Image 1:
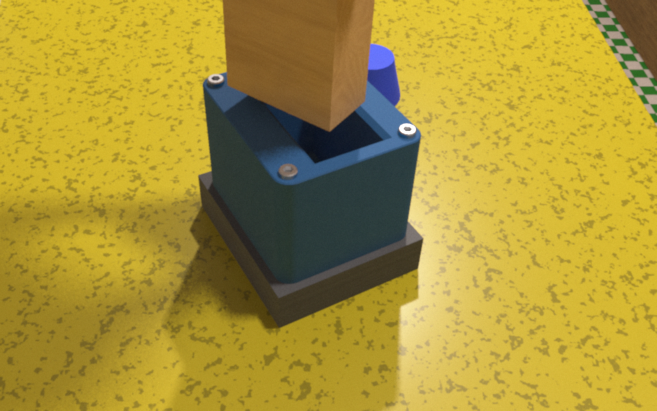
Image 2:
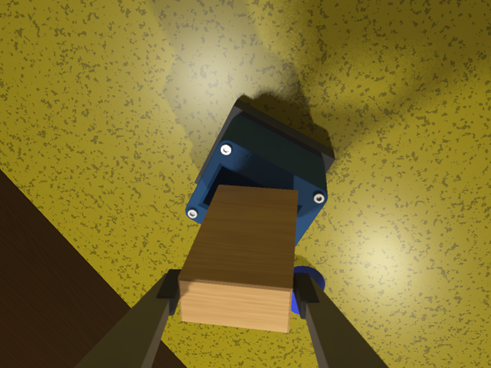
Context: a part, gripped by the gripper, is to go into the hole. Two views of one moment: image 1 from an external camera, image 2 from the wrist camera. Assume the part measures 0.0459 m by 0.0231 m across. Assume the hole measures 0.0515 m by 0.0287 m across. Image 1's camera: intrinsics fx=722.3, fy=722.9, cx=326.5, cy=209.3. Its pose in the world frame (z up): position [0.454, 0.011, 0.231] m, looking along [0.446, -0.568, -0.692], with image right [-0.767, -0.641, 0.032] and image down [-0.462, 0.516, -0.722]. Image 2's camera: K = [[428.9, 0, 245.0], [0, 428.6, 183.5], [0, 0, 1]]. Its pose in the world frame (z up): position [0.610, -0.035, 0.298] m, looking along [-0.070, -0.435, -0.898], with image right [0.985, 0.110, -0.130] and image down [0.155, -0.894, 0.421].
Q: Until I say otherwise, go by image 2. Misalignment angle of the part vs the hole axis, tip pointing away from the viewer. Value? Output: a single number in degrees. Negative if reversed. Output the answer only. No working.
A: -1
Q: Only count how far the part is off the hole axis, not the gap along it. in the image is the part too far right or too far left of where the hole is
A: too far right
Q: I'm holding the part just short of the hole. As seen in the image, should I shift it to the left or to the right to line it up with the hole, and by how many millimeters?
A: To the left, 5 mm
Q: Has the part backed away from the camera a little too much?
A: No
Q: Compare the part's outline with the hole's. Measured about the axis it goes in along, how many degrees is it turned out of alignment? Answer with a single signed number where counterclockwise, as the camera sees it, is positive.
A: +26 degrees
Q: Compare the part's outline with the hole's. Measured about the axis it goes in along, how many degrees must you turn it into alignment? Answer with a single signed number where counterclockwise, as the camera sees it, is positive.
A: -26 degrees
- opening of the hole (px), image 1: (315, 109)
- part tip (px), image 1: (295, 95)
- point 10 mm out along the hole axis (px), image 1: (315, 86)
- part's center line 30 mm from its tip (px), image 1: (297, 21)
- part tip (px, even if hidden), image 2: (257, 204)
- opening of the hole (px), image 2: (249, 205)
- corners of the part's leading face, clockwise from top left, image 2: (220, 185), (296, 190), (294, 223), (221, 217)
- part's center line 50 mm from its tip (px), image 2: (246, 253)
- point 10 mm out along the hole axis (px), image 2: (247, 213)
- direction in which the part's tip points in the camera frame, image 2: [0.14, -0.43, 0.89]
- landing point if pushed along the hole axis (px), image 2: (258, 199)
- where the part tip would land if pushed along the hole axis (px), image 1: (295, 109)
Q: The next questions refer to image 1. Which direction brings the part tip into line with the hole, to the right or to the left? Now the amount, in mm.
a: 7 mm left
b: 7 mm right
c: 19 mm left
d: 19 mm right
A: b
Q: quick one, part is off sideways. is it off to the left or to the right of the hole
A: to the left
